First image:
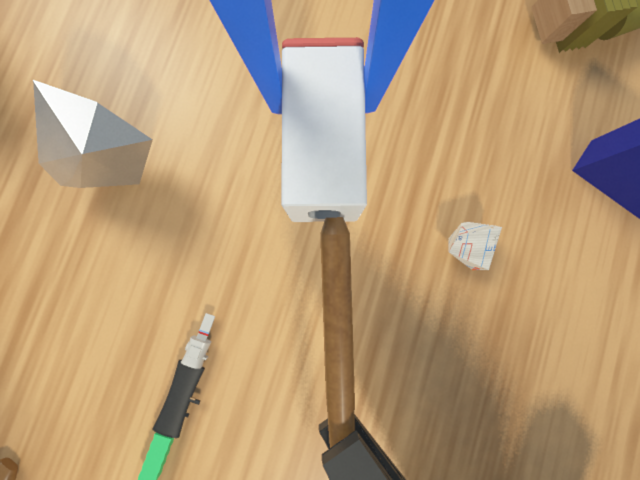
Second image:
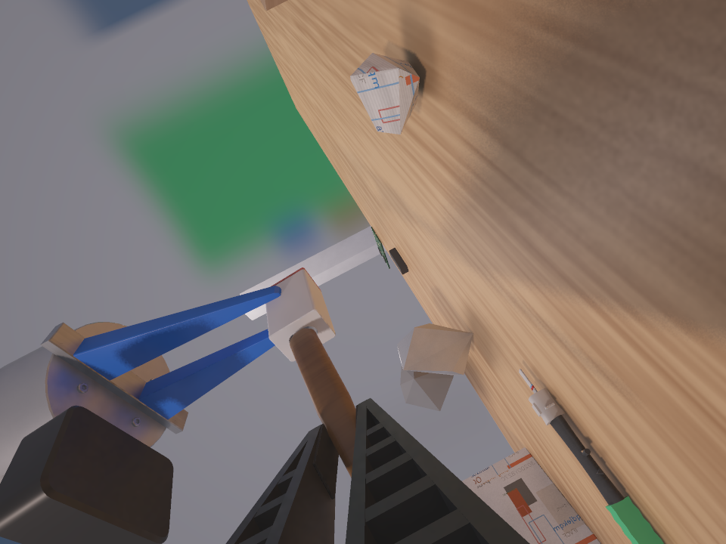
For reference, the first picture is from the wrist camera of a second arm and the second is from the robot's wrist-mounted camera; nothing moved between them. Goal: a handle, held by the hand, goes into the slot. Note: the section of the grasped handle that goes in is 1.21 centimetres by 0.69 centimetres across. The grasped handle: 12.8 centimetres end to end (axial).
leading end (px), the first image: (334, 217)
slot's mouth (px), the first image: (324, 214)
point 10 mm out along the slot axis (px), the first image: (324, 255)
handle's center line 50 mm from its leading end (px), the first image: (340, 413)
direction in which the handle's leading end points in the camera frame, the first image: [-0.03, -1.00, -0.05]
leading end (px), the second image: (300, 334)
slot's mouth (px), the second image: (303, 336)
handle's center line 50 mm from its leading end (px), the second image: (339, 416)
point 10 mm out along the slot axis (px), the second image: (306, 351)
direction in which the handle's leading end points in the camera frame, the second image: [-0.39, -0.38, 0.84]
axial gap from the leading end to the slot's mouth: 0.7 mm
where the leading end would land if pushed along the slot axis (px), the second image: (300, 333)
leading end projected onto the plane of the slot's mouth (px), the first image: (334, 214)
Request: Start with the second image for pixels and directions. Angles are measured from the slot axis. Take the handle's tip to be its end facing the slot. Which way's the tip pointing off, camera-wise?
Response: Away from the camera.
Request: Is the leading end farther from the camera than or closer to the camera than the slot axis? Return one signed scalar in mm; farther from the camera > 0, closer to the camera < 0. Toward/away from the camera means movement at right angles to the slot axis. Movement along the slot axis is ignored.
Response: -2.3
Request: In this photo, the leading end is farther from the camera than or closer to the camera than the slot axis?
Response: closer
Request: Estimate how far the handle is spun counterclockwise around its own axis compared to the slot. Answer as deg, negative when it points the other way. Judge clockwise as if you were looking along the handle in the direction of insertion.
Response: -3.5
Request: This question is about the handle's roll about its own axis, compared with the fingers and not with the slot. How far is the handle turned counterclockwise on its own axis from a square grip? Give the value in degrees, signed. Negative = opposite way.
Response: 0.1
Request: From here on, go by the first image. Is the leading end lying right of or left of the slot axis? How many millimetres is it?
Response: right, 2.4 mm
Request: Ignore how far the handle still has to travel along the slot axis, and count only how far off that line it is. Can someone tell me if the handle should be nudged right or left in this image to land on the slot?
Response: It should be nudged left.
